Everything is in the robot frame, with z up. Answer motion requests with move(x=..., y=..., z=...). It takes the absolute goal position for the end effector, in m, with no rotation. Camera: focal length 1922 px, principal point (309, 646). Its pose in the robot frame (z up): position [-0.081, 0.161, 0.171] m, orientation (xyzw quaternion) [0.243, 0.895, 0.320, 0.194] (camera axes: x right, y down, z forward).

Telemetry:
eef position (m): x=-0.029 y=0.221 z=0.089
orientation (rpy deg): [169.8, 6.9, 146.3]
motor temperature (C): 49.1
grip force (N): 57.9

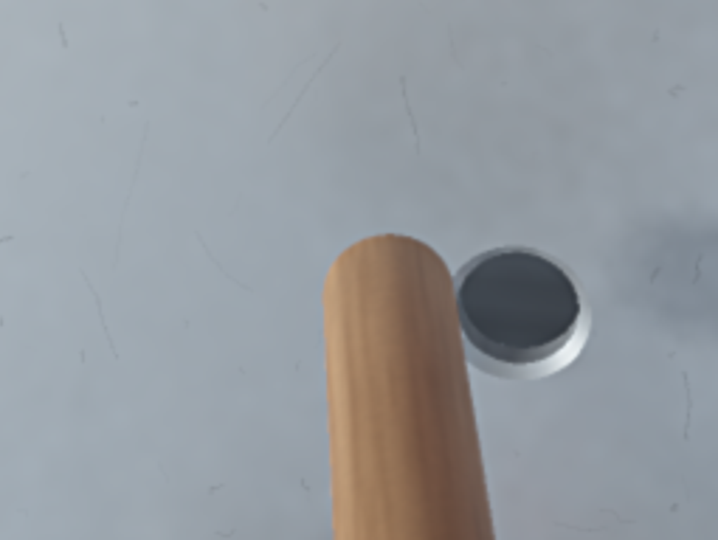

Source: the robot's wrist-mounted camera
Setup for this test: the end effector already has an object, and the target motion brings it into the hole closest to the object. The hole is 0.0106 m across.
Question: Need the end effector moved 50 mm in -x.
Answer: move(x=-0.079, y=0.221, z=0.089)
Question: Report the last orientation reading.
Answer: [169.8, 6.9, 146.3]
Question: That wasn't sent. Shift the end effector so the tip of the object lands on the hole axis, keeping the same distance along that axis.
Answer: move(x=-0.032, y=0.233, z=0.090)
